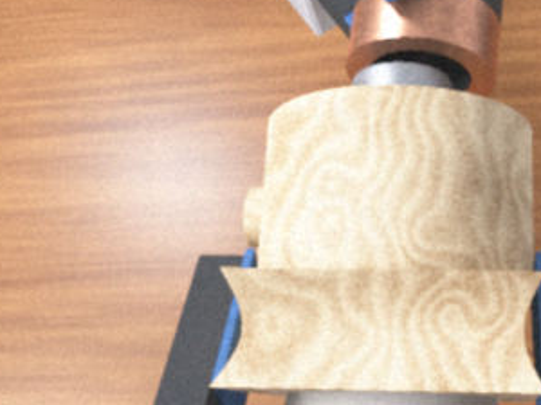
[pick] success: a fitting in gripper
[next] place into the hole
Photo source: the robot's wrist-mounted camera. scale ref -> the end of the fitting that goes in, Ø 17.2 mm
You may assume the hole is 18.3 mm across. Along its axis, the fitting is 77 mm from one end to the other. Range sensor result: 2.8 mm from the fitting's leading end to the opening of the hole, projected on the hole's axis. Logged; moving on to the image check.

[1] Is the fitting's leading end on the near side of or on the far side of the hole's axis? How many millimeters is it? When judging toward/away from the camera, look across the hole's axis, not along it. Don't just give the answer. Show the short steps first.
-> Tip at (402, 81), hole at (420, 76)
Gap along the axis ≈ 2.8 mm
Pushed straight in, it lands at (404, 67)
Its miss has a component of 7.1 px to the near side
Scale that way ≈ 2.73 px/mm
Offset = 7.1 / 2.73 = 2.6 mm
Final answer: near side, 2.6 mm
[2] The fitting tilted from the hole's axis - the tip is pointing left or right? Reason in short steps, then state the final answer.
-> Tip at (402, 81)
50 mm back along its center line: (393, 376)
If it were straight, that would be at (364, 370)
The difference has a component of 29.6 px right
At about 6.47 px/mm, that's 29.6 / 6.47 = 4.6 mm
Its tail end leans asin(4.6 / 50) = 5° that way, so its tip points left
Final answer: left
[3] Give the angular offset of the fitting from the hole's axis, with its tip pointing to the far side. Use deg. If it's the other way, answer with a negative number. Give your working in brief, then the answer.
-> If it were straight, the fitting would be seen about 62° from end-on
It's seen about 68° from end-on
Its tail end leans 68 - 62 = 6° to the far side, so its tip points to the near side
Final answer: -6
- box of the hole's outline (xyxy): [369, 49, 471, 100]
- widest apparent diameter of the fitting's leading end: 94 px
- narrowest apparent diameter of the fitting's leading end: 36 px
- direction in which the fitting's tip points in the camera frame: [0.02, -0.96, 0.28]
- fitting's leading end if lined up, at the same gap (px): (418, 90)
